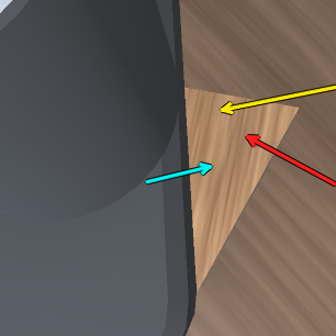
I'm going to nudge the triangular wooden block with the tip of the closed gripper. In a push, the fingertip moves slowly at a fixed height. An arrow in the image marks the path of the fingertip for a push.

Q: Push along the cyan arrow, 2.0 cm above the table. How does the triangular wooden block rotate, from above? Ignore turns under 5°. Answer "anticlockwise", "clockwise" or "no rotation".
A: no rotation
